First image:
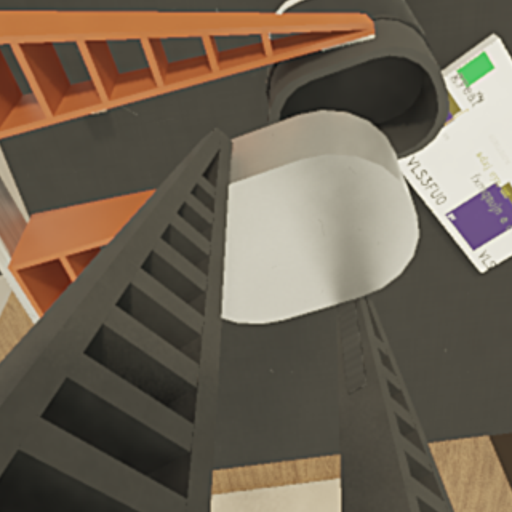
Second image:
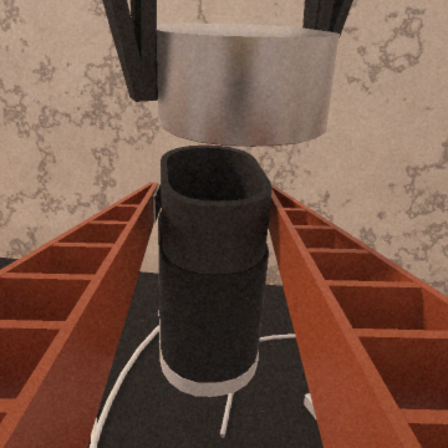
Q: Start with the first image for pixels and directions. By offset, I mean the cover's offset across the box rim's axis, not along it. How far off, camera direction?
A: 6.4 mm too far from the camera.

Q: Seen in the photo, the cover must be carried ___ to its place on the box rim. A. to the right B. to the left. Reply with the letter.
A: A

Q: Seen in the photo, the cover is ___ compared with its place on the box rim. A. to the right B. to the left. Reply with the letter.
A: B

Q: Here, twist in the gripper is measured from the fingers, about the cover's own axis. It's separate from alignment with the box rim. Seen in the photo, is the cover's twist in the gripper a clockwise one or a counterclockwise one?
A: It's a clockwise twist.
